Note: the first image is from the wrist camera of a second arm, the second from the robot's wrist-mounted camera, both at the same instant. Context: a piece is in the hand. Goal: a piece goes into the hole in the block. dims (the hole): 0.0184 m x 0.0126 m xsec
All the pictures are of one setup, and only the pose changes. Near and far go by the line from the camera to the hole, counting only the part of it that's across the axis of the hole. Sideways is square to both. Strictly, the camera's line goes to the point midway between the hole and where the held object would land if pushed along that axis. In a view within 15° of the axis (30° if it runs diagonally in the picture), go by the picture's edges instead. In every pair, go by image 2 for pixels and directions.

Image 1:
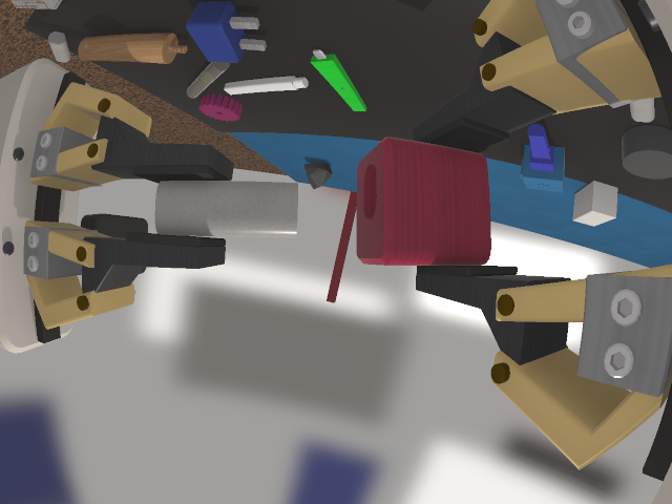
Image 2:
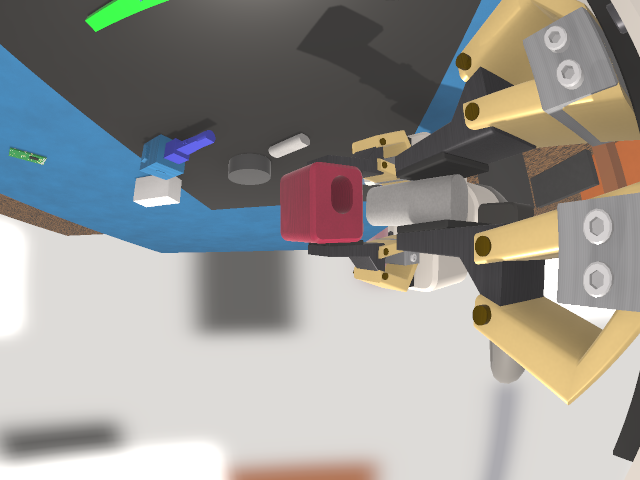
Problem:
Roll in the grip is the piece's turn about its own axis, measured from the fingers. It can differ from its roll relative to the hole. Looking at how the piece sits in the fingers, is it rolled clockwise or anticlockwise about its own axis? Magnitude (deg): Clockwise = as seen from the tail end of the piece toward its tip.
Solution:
2° clockwise

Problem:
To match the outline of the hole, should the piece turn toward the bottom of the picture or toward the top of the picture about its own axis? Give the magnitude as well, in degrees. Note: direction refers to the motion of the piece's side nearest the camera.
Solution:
5° down

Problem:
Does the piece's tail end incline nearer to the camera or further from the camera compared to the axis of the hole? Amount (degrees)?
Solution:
0°

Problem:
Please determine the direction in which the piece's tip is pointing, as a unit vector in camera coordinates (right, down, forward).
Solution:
[-0.51, -0.03, 0.86]

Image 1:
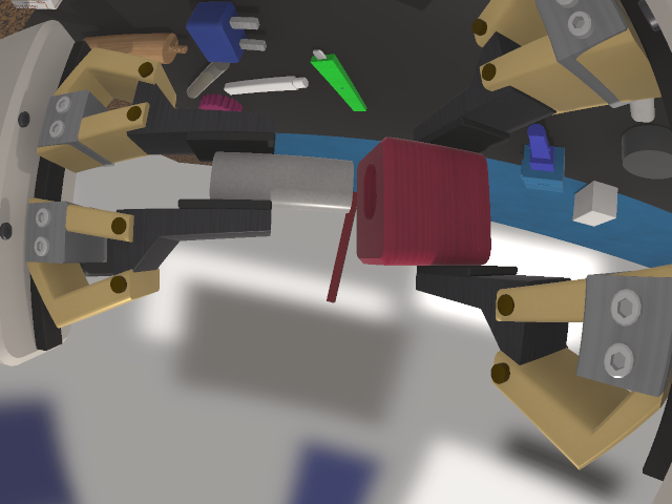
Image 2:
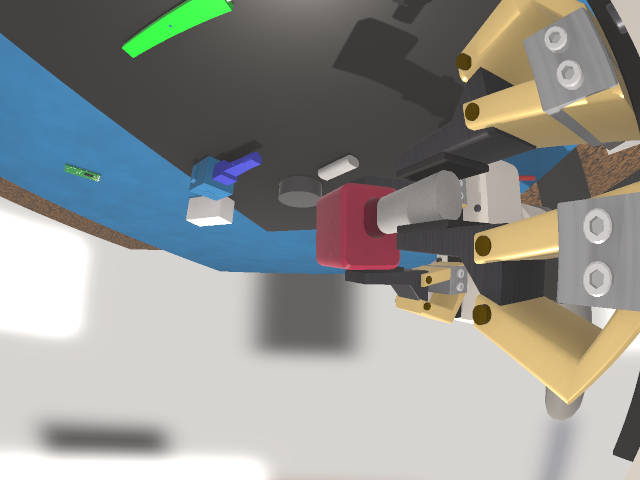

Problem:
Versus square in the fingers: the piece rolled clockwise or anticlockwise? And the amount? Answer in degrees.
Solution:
2° clockwise

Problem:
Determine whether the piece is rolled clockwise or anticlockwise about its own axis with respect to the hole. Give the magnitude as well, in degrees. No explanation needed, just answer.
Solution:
2° clockwise

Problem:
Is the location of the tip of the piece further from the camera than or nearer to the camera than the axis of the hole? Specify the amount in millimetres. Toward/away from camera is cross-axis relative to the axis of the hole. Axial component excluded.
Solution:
1.8 mm further

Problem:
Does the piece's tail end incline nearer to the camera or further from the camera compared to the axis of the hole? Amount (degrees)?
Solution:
3° nearer

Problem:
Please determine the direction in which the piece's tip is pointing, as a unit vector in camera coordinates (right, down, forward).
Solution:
[-0.26, 0.07, 0.96]

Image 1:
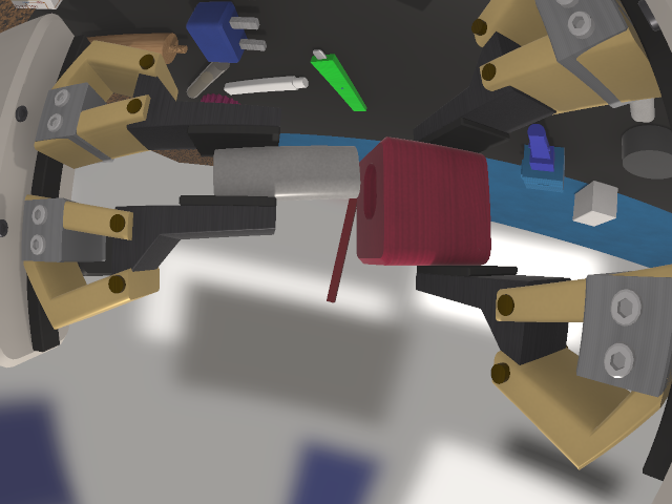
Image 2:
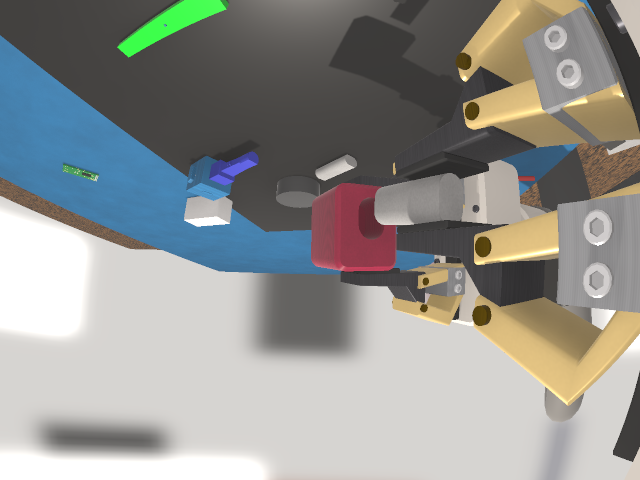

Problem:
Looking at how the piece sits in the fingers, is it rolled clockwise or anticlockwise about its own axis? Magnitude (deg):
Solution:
0°

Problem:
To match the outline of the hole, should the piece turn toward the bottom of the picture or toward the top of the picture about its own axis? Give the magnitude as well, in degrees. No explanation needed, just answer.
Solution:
0°

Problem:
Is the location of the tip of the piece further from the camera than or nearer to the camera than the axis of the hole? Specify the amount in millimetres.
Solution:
4.6 mm further

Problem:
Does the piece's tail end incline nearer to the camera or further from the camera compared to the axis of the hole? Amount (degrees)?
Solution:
1° nearer

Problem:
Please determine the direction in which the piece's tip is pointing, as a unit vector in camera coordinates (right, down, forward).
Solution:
[-0.30, -0.05, 0.95]

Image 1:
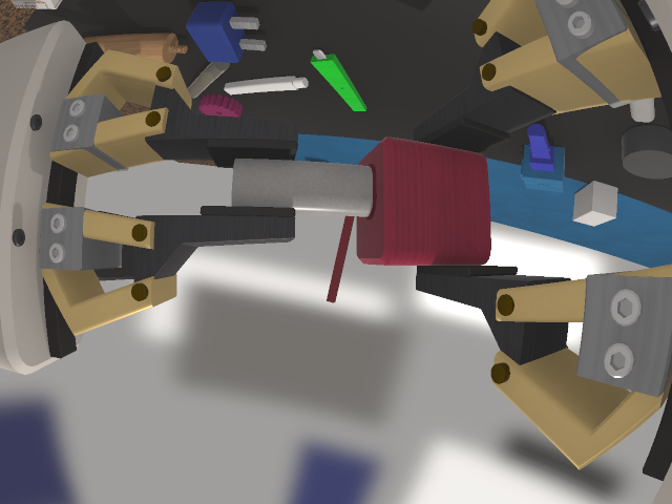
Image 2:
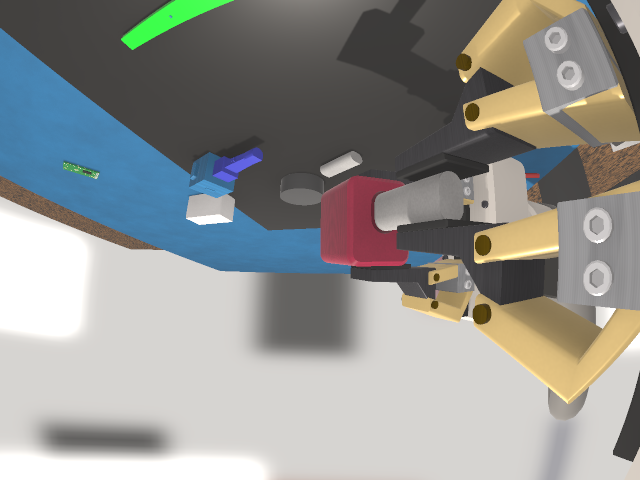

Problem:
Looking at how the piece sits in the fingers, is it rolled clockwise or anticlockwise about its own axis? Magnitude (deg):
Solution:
0°

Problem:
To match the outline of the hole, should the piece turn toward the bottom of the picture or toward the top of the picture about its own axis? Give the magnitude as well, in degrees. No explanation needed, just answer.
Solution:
0°

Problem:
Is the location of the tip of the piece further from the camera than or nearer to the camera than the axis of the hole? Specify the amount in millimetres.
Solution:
0.0 mm

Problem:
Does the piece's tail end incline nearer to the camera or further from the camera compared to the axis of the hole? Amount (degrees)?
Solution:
0°

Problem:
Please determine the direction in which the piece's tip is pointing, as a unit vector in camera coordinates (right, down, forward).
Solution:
[-0.31, 0.03, 0.95]

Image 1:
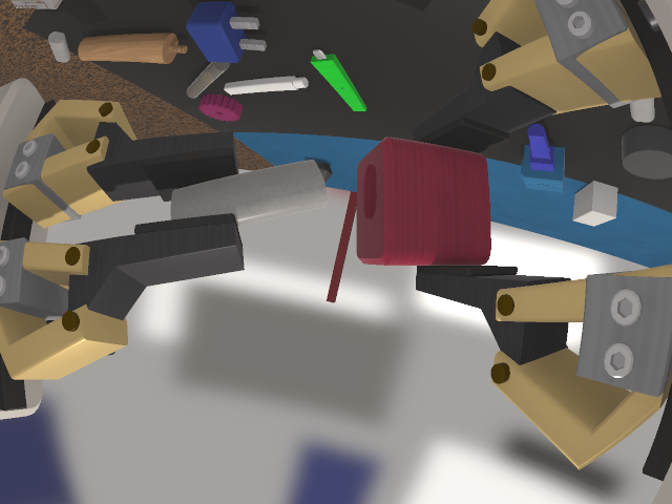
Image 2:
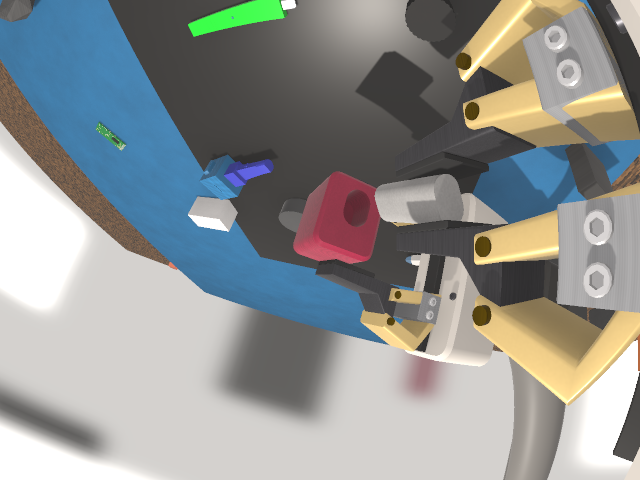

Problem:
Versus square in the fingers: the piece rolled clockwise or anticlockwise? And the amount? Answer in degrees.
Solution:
21° anticlockwise

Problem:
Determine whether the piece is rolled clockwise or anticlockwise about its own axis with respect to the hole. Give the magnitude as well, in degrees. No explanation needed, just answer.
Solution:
40° anticlockwise

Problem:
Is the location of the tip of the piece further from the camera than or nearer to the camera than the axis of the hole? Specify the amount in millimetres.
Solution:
4.4 mm further

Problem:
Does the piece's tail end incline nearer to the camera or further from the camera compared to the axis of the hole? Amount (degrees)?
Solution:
10° nearer

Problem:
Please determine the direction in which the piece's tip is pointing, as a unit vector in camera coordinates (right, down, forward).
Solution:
[-0.26, -0.09, 0.96]

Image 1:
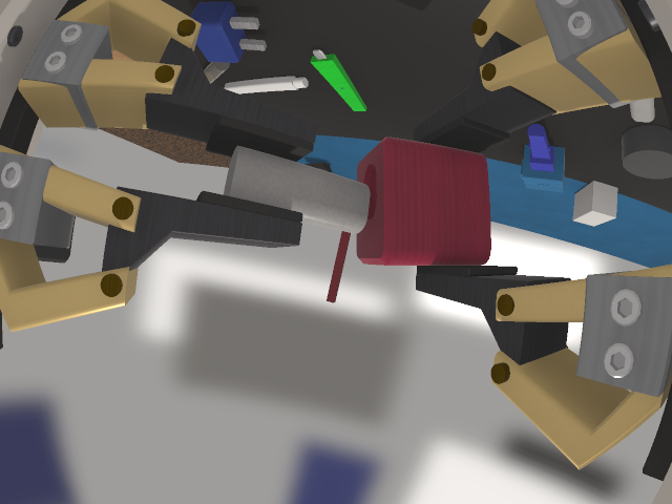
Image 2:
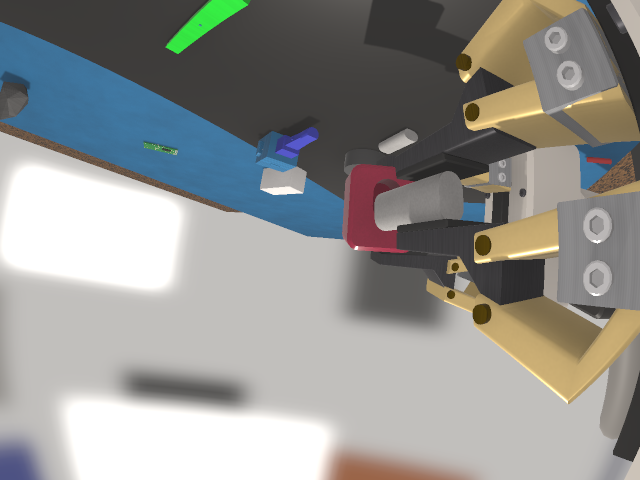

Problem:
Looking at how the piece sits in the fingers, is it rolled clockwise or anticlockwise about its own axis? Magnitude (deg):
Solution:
0°

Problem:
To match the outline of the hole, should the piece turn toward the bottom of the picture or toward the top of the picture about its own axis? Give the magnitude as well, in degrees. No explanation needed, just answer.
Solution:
2° up

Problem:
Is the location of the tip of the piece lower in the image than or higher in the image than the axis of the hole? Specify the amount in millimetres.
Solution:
5.3 mm lower

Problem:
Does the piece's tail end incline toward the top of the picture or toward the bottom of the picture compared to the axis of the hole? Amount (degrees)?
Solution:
7° up

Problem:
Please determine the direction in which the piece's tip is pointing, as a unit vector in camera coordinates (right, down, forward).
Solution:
[-0.31, 0.03, 0.95]
